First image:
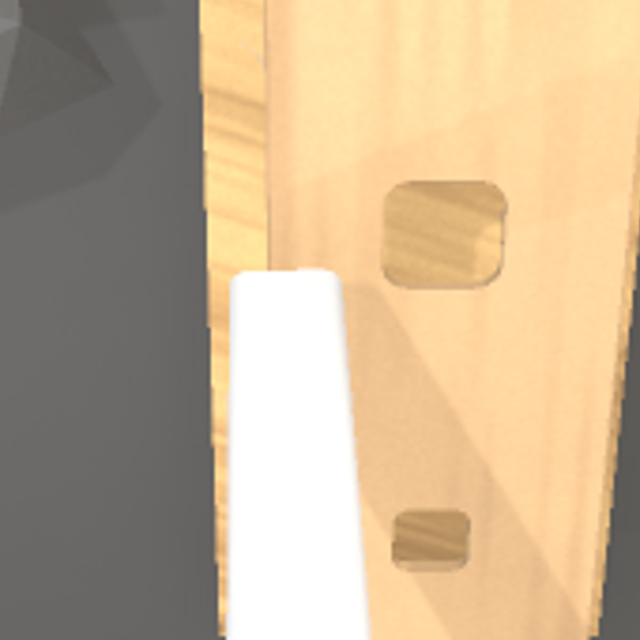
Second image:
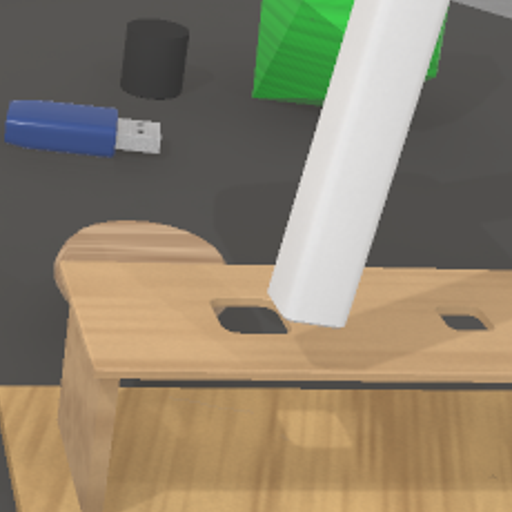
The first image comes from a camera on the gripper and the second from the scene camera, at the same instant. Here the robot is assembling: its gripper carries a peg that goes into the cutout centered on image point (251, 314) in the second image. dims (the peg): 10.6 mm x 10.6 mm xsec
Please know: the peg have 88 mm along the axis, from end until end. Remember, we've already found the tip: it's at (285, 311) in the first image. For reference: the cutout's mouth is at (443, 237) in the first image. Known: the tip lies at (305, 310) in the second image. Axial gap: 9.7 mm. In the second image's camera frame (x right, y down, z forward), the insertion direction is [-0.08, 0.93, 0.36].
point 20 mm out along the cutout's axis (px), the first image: (461, 342)
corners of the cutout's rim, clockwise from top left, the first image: (384, 182), (507, 182), (501, 289), (381, 290)
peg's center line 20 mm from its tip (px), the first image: (291, 456)
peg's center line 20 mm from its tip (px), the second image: (341, 193)
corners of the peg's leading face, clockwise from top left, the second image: (267, 292), (323, 300), (343, 329), (285, 321)
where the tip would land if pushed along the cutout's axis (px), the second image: (295, 364)
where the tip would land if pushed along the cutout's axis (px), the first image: (286, 263)
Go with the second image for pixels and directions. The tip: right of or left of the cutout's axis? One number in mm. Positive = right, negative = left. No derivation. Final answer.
8.3
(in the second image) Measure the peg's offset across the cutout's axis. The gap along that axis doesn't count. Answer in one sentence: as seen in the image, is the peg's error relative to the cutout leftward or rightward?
Its error is rightward.
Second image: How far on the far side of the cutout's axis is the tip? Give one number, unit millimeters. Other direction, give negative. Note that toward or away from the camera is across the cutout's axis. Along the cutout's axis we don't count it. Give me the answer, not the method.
-13.6
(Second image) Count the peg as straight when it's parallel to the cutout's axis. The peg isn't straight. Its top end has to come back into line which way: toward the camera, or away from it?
toward
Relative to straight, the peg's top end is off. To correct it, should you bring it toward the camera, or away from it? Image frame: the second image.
toward
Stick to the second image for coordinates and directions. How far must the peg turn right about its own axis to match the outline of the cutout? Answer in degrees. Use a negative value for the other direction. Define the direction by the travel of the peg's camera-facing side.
0
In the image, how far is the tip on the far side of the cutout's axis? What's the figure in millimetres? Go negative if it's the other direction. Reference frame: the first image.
1.6
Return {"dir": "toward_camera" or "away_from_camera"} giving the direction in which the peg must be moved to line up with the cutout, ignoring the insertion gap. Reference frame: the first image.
{"dir": "toward_camera"}
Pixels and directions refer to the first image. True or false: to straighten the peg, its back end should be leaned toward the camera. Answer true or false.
true
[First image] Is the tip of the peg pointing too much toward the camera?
Yes
